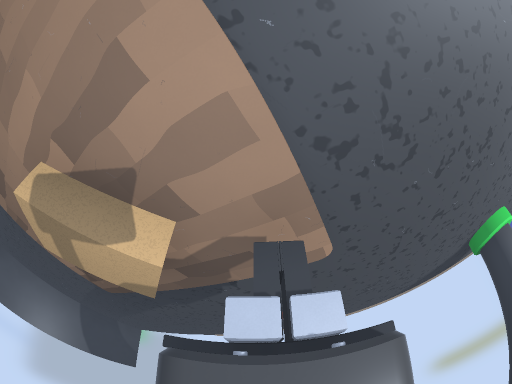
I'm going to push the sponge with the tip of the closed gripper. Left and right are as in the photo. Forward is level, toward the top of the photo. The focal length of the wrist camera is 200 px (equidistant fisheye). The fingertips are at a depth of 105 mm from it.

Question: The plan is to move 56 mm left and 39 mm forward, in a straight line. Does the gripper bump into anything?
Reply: No

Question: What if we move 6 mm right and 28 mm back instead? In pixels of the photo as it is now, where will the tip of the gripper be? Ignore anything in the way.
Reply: (282, 271)

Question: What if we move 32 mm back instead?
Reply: (273, 274)

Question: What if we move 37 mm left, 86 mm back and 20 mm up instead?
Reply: (226, 318)
